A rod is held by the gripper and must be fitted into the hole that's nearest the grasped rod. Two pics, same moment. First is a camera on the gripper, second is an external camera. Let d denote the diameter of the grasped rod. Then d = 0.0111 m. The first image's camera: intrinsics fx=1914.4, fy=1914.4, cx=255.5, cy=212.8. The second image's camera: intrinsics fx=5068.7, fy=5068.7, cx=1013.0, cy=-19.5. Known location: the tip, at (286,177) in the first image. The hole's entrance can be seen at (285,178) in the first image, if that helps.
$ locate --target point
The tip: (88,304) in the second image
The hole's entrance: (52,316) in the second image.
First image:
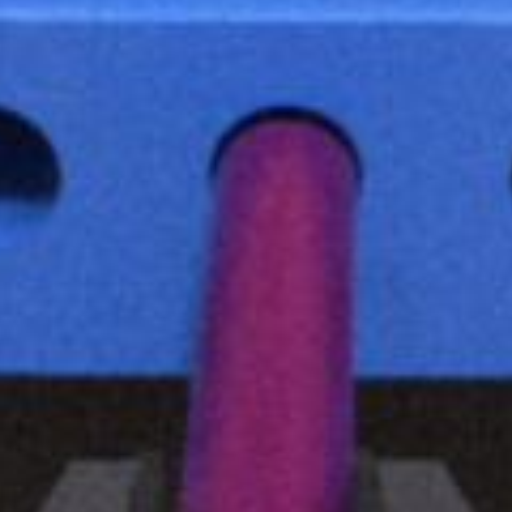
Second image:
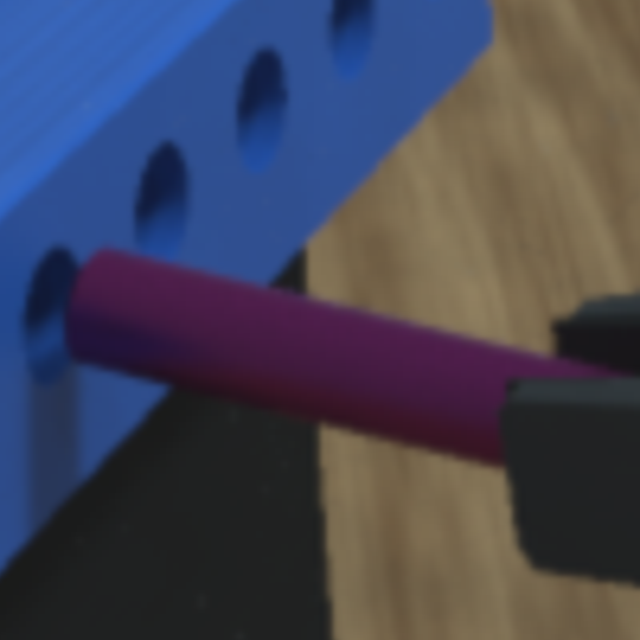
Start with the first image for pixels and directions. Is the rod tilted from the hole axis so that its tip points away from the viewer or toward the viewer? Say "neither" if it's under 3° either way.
toward

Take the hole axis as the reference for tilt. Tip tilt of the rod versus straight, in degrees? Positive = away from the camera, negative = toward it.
-8°

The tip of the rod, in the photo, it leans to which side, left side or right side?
right

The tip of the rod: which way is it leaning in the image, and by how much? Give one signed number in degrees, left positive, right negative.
-2°

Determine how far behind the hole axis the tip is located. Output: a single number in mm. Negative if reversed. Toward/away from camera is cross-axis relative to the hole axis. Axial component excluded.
-2

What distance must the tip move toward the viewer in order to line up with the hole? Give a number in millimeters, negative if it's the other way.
-2
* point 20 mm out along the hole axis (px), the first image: (284,284)
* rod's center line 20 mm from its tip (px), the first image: (277,320)
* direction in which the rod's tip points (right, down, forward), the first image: [0.05, -0.53, 0.85]
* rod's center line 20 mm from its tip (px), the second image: (288,354)
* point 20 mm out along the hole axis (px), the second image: (255,336)
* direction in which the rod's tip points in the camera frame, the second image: [-0.95, -0.21, 0.21]
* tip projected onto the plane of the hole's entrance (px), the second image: (52,300)
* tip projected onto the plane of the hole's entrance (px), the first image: (286,160)

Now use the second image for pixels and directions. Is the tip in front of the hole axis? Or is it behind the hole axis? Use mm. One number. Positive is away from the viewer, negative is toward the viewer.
-1
